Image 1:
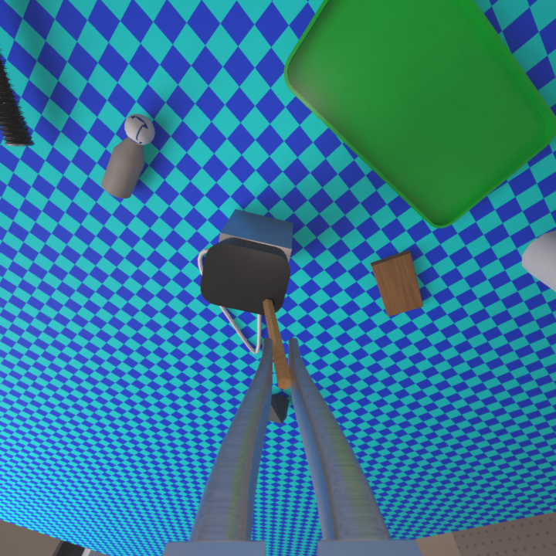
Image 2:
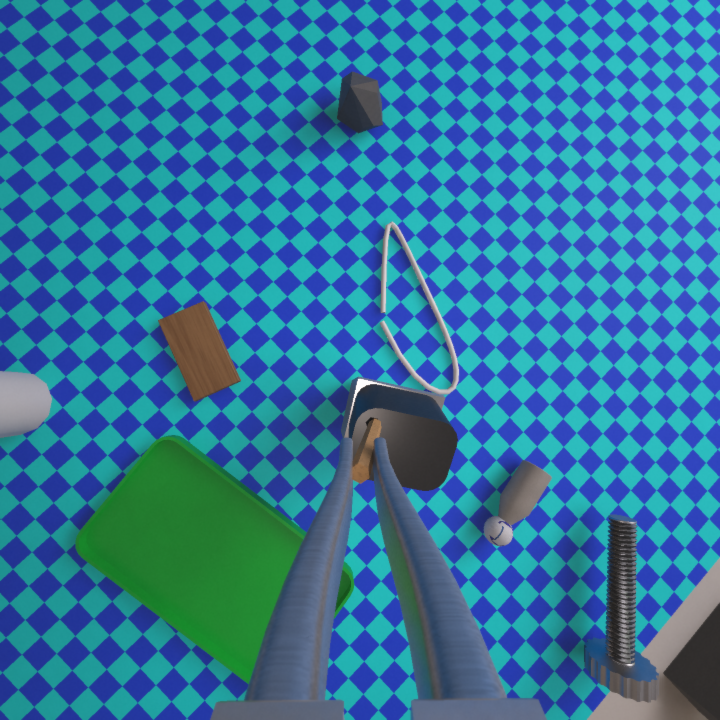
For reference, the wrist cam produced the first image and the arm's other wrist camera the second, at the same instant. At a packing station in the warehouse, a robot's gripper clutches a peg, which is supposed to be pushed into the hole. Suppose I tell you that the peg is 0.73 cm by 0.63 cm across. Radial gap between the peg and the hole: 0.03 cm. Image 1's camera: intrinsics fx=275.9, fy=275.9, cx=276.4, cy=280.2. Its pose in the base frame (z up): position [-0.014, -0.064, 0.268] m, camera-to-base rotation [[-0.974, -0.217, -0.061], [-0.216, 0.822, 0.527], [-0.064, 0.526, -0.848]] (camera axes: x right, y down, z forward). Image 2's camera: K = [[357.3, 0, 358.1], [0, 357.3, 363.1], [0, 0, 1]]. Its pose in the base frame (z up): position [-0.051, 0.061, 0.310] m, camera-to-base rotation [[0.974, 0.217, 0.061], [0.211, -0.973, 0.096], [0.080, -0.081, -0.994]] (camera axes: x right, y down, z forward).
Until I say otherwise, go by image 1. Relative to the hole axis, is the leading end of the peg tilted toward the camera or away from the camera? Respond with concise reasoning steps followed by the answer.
If it were straight, the peg would be seen about 18° from end-on
It's seen about 29° from end-on
Its back end leans 29 - 18 = 11° away from the camera, so its leading end points toward the camera
So: Toward
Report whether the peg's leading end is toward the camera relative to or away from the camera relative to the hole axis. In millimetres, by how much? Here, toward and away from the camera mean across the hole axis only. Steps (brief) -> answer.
Image 1: leading end at (267, 303), hole at (269, 303)
Image 2: leading end at (375, 424), hole at (372, 423)
Let g be the gap along the axis, d the offset away from image 1's camera, and s the offset to the right in image 1
s ≈ -1.4 mm
In image 1 it looks 0.0 mm out along the axis: 0.31 g + 0.95 d + 0.01 s = 0.0
In image 2 it looks 0.7 mm out along the axis: 0.4 g - 0.9 d - 0.17 s = 0.7
Solving: g = 0.7 mm, d = -0.2 mm
So: Toward, 0.2 mm
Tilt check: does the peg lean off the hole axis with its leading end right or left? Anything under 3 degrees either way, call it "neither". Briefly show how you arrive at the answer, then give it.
Leading end at (267, 303)
50 mm back along its center line: (277, 349)
If it were straight, that would be at (265, 334)
The difference has a component of 13.5 px right
At about 1.95 px/mm, that's 13.5 / 1.95 = 6.9 mm
Its back end leans asin(6.9 / 50) = 8° that way, so its leading end points left
So: Left
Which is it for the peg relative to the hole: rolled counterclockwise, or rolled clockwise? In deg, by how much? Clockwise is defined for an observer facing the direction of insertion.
Clockwise, 10 degrees
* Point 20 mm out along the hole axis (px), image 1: (269, 313)
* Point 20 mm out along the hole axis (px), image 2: (374, 440)
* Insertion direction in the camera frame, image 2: [-0.01, -0.24, 0.97]
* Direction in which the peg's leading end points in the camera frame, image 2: [0.12, -0.05, 0.99]
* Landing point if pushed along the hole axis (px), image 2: (375, 424)
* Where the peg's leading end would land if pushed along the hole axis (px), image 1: (267, 302)
